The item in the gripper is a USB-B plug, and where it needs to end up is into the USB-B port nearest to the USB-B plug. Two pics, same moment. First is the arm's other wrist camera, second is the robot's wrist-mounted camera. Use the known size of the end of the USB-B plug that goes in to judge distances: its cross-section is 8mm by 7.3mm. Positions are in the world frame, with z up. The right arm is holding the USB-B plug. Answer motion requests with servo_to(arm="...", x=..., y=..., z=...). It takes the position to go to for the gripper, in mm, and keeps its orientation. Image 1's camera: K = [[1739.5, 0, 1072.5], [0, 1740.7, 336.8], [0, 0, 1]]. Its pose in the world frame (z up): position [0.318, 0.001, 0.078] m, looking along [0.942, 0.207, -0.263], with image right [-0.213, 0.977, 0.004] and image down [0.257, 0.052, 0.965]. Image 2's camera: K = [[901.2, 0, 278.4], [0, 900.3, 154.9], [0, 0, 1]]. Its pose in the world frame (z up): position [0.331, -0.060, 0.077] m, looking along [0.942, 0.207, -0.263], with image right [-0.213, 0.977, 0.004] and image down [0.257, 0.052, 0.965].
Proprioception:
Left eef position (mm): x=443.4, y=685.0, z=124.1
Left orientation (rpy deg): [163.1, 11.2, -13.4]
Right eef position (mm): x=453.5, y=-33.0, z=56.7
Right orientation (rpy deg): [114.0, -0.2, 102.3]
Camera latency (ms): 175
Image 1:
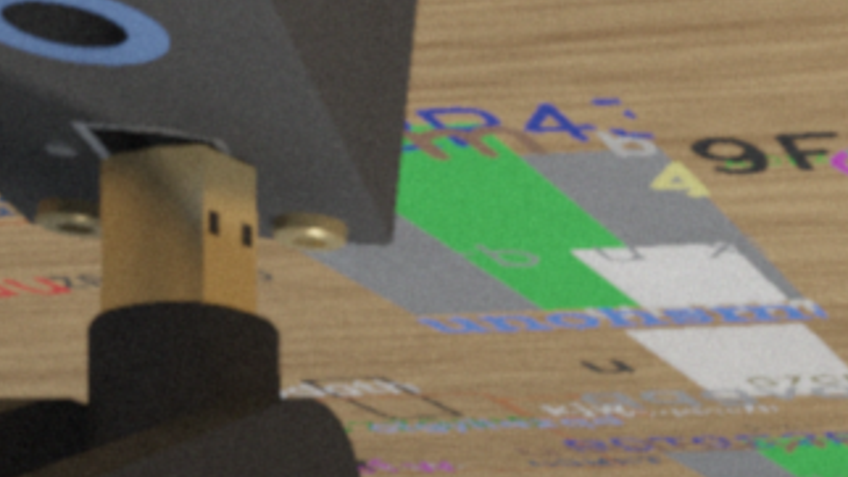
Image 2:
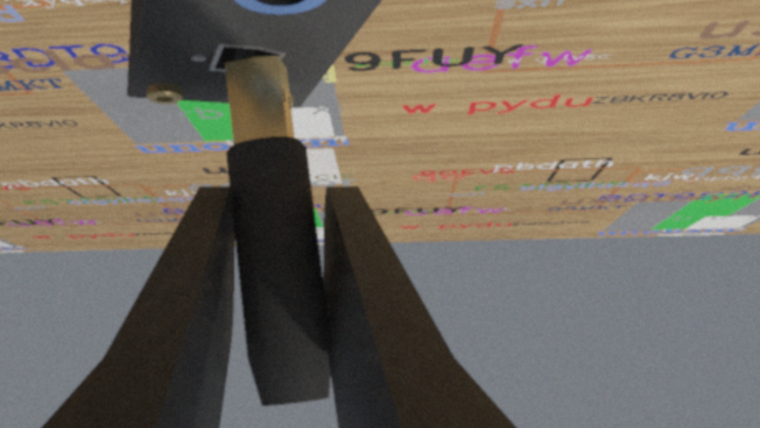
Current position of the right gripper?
x=453.5, y=-33.0, z=56.7
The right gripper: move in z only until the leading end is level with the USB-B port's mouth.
servo_to(arm="right", x=453.5, y=-33.0, z=56.0)
